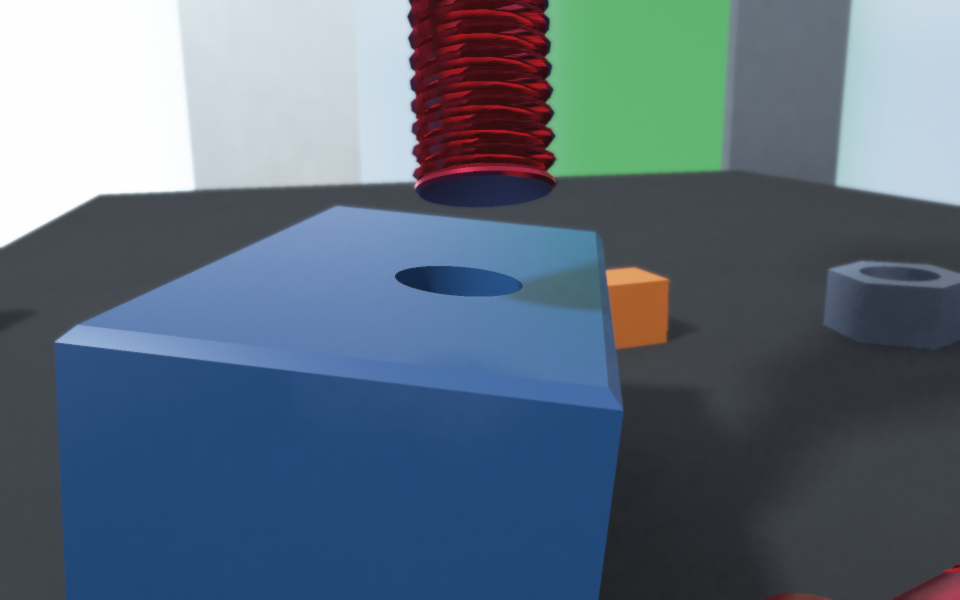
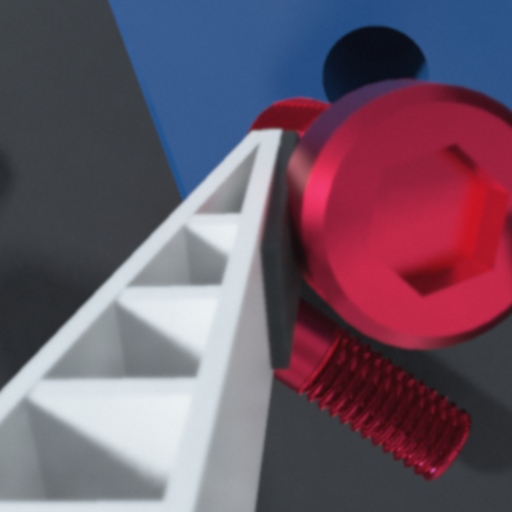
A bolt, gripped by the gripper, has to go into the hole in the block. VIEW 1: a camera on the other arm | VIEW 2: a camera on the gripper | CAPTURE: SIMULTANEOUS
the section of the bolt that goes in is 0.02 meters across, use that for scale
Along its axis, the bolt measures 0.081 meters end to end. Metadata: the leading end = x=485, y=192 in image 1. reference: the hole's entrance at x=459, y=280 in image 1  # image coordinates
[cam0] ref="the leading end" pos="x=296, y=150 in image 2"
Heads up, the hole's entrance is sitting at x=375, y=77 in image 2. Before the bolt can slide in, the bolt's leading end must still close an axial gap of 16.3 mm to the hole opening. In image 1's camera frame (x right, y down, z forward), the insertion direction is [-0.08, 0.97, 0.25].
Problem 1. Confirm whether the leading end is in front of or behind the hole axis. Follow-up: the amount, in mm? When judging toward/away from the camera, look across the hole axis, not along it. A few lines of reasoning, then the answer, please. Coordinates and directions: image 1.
Image 1: leading end at x=485, y=192, hole at x=459, y=280
Image 2: leading end at x=296, y=150, hole at x=375, y=77
Let g be the gap along the axis, d the offset away from image 1's camera, and s the offset to the right in image 1
s ≈ 2.8 mm
In image 1 it looks 12.2 mm out along the axis: 0.97 g + 0.23 d = 12.2
In image 2 it looks -13.5 mm across the axis (right is positive): 0.9 d + 0.43 s = -13.5
Solving: g = 16.5 mm, d = -16.3 mm
Answer: in front, 16.3 mm

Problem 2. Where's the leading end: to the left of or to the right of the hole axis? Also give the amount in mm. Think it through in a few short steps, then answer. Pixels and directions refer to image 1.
Leading end at x=485, y=192, hole at x=459, y=280
Gap along the axis ≈ 16.3 mm
Pushed straight in, it lands at x=475, y=308
Its miss has a component of 19.0 px to the right
Scale that way ≈ 6.66 px/mm
Offset = 19.0 / 6.66 = 2.9 mm
Answer: right, 2.9 mm

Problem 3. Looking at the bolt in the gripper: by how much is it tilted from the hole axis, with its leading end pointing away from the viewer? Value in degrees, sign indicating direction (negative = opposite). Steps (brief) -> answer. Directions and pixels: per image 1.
If it were straight, the bolt would be seen about 83° from end-on
It's seen about 103° from end-on
Its rear end leans 103 - 83 = 20° away from the viewer, so its leading end points toward the viewer
Answer: -20

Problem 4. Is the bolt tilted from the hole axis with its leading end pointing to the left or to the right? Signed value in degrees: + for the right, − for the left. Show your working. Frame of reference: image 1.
Leading end at x=485, y=192
20 mm back along its center line: x=480, y=51
If it were straight, that would be at x=498, y=39
The difference has a component of 17.4 px to the left
At about 7.44 px/mm, that's 17.4 / 7.44 = 2.3 mm
Its rear end leans asin(2.3 / 20) = 7° that way, so its leading end points to the right
Answer: 7
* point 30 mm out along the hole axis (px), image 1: x=474, y=87
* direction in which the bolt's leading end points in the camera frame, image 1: [0.04, 0.99, -0.11]
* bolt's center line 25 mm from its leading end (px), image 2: x=327, y=166
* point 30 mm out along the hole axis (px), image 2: x=372, y=129
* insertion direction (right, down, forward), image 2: [0.05, -0.37, 0.93]
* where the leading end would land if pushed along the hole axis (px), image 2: x=302, y=121

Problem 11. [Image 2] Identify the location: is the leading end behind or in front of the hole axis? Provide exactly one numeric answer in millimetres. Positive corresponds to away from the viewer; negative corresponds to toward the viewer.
10.9

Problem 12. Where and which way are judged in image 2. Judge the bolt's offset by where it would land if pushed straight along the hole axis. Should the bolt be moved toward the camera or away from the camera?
toward the camera
